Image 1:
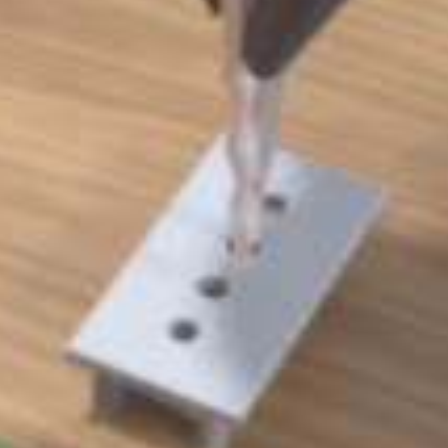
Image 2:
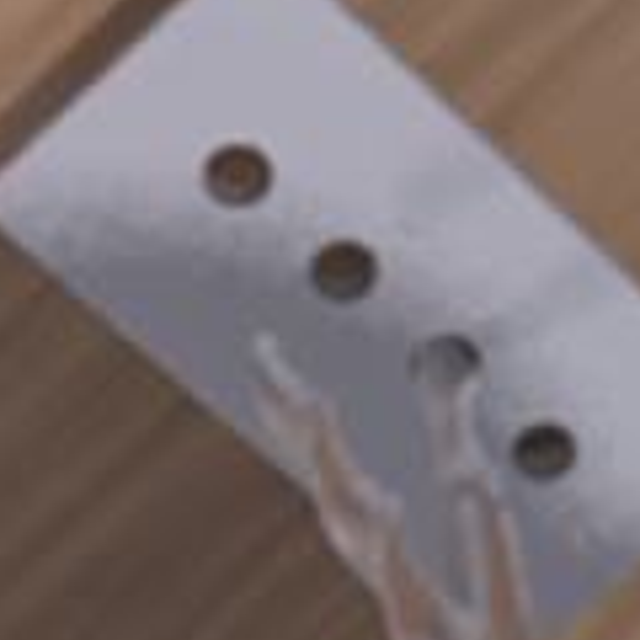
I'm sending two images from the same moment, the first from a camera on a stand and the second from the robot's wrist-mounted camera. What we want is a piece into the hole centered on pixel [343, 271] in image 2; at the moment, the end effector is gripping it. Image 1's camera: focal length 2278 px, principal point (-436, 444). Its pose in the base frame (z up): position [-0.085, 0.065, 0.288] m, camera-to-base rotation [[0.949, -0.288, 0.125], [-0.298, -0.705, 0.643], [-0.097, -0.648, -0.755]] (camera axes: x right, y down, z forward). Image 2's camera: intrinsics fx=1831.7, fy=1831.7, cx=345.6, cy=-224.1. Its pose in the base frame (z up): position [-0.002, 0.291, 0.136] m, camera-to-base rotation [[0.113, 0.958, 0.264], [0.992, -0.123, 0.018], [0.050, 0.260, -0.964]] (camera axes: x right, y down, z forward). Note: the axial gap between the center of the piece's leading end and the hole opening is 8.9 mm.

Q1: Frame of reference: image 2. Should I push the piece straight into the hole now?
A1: Not yet. Swing the piece's tail end 18 degrees to the left, pivoting on its leading end. Shift the piece 5.5 mm to the right and 1.2 mm nearer to the camera. Then push it straight in.
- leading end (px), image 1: (242, 269)
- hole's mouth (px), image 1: (213, 287)
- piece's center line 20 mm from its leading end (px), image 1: (240, 154)
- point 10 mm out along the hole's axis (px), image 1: (220, 242)
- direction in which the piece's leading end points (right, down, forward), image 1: [0.17, 0.84, 0.52]
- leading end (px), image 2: (270, 360)
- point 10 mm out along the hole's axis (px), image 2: (350, 347)
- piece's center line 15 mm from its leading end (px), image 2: (346, 485)
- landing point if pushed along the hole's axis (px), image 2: (269, 291)
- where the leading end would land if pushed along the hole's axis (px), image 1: (234, 308)
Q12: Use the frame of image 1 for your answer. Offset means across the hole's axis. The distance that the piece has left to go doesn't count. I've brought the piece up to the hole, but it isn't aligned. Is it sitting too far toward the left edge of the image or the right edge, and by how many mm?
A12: The right edge, 3.9 mm
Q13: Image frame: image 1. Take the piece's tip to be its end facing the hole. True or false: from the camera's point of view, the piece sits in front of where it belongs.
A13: True
